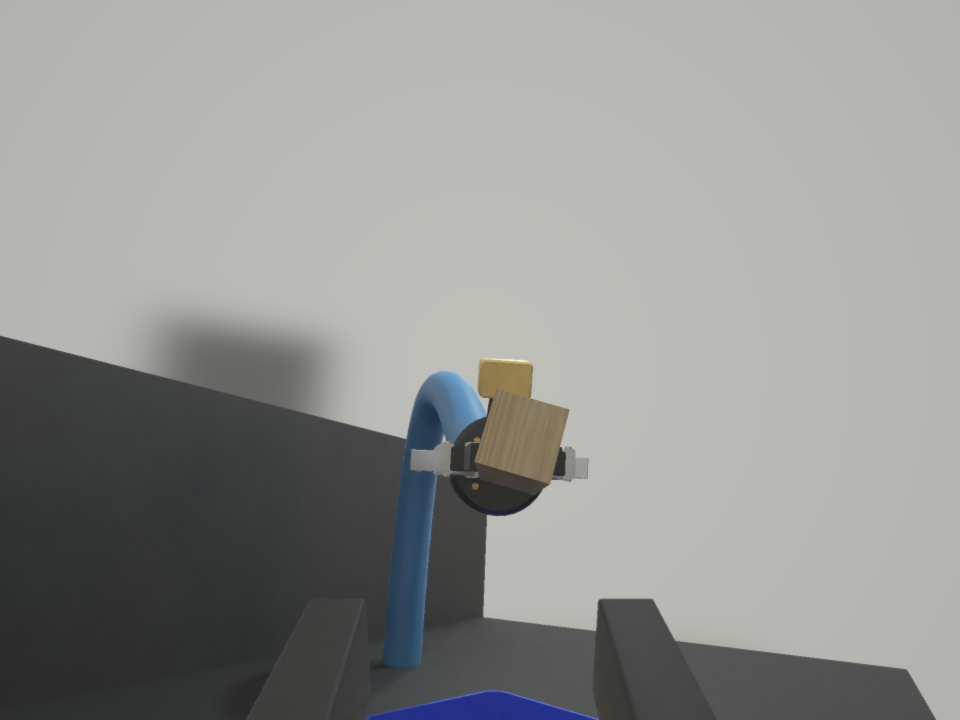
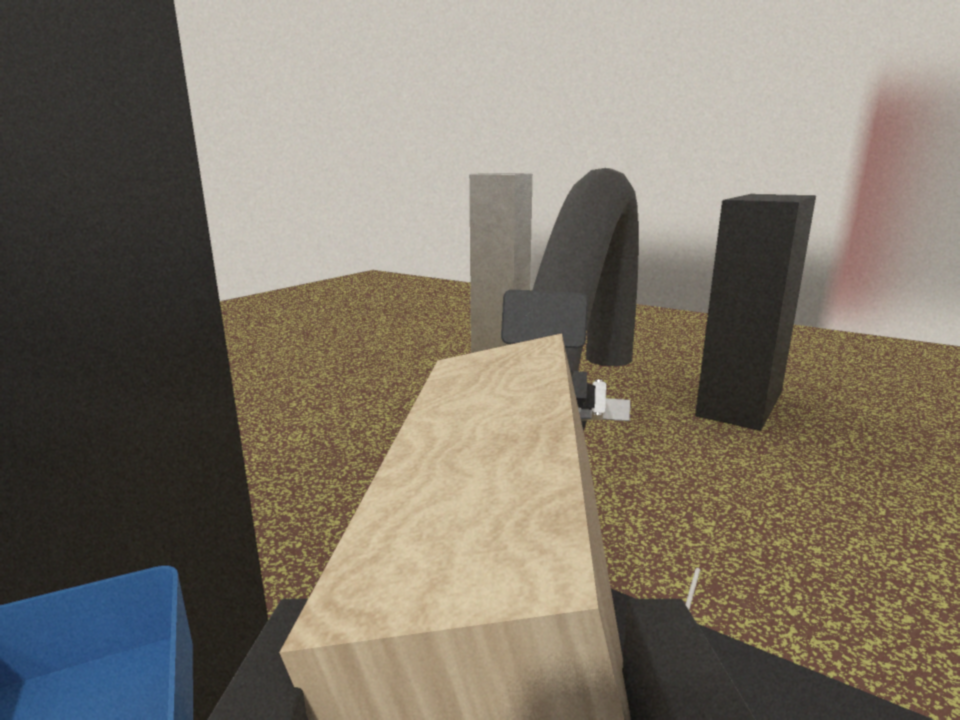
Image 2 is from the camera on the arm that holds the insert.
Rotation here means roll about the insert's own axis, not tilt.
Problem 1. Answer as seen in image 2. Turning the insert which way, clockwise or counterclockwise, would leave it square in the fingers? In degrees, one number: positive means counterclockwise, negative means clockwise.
-14

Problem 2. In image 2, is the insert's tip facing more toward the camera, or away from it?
away
